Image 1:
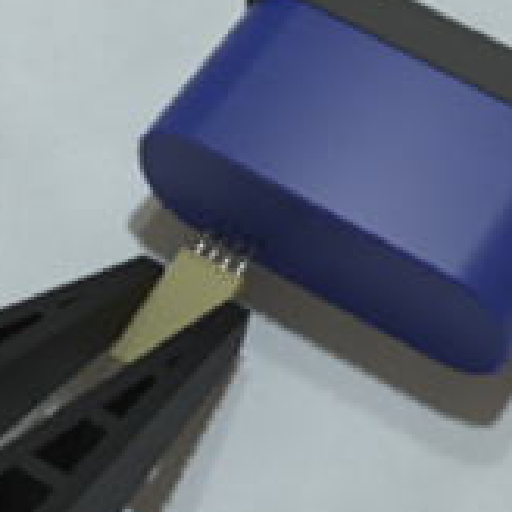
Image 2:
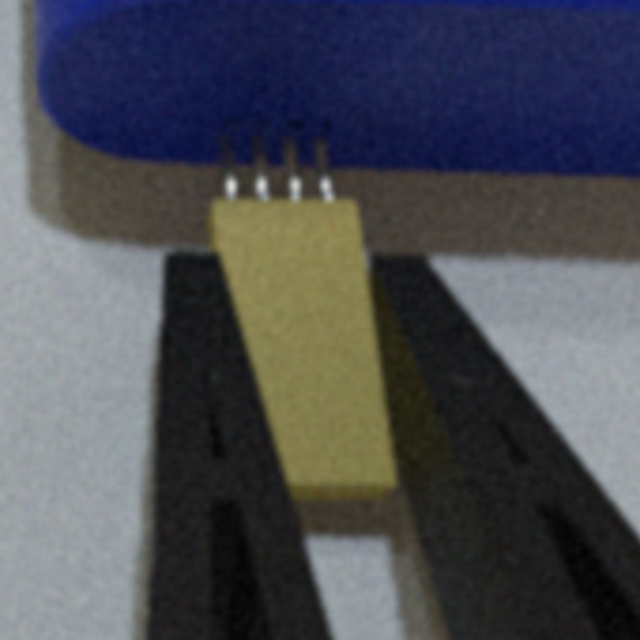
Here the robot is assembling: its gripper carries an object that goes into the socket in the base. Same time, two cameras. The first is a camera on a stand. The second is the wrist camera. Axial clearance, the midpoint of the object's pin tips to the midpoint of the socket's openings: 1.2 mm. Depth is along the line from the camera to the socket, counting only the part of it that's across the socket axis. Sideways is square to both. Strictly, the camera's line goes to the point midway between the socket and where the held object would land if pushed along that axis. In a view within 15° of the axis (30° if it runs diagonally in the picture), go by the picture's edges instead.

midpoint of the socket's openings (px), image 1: (242, 234)
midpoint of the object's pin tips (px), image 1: (234, 237)
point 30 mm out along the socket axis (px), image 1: (132, 374)
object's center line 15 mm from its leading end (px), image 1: (183, 314)
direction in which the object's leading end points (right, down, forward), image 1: [0.52, -0.77, 0.38]
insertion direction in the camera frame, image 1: [0.54, -0.67, 0.51]
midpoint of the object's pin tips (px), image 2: (272, 137)
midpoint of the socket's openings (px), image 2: (279, 124)
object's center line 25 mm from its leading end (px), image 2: (311, 469)
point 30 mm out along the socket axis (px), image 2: (335, 505)
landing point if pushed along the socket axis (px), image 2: (270, 124)
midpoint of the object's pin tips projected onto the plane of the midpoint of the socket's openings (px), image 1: (238, 232)
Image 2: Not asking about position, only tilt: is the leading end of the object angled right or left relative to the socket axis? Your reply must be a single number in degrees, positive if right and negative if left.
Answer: 1
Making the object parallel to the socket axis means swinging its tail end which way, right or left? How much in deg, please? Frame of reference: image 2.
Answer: right, 1°
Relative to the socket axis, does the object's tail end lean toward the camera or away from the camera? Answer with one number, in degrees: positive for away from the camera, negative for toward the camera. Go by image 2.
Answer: 9
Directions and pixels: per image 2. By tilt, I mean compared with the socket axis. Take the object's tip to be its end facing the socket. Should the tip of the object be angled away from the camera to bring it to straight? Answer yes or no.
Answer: yes
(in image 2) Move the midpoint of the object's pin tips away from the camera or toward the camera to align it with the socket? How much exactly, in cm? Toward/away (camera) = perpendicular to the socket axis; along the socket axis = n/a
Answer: 0.0 cm
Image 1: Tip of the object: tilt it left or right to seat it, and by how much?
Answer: Right by 4°
